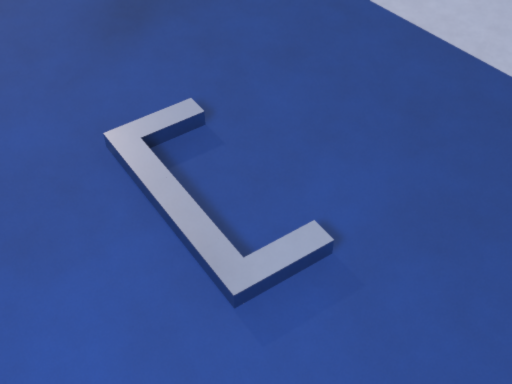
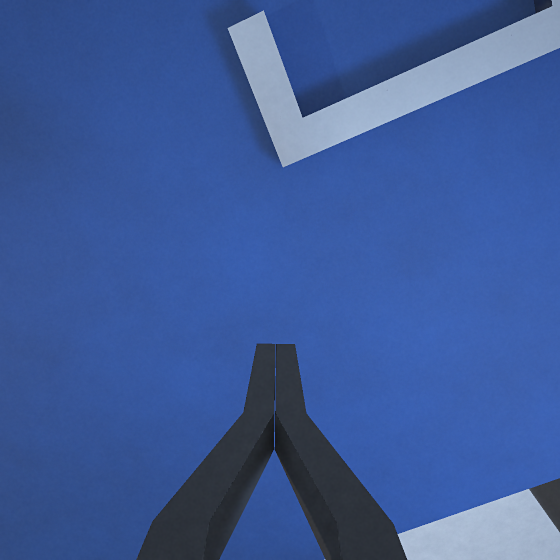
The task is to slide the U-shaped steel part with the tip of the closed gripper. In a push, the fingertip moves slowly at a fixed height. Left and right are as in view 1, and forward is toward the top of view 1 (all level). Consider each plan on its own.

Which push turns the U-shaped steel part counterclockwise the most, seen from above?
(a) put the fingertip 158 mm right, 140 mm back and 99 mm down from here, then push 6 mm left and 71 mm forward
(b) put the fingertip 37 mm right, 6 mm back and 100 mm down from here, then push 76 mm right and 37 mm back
(a)

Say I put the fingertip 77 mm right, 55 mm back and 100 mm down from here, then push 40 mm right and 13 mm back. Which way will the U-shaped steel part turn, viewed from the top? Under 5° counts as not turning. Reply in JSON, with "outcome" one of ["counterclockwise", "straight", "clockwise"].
{"outcome": "counterclockwise"}

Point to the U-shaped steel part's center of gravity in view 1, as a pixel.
(193, 196)

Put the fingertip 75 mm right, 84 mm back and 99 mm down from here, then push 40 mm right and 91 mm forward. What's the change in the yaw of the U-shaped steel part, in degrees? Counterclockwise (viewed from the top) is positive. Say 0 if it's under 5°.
-31

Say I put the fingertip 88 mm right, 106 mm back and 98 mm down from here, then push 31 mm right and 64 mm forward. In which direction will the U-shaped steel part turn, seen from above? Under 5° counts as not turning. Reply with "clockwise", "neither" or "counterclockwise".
counterclockwise

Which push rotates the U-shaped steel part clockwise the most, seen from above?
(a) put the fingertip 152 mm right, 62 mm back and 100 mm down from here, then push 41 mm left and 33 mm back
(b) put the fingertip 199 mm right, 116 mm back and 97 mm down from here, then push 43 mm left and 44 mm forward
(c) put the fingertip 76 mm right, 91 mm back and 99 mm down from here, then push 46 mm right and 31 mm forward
(a)

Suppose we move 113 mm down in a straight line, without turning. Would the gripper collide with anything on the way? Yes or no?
Yes

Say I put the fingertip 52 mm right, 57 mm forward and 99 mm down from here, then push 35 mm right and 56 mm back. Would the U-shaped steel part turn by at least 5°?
No

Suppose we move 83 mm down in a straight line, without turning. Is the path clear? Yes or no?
Yes

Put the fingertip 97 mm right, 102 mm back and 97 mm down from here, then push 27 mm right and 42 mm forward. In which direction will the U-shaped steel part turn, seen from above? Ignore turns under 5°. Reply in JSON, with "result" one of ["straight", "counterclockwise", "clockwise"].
{"result": "counterclockwise"}

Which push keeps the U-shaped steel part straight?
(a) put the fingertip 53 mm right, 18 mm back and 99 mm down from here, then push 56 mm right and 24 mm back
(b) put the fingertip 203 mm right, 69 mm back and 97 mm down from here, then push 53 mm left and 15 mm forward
(b)
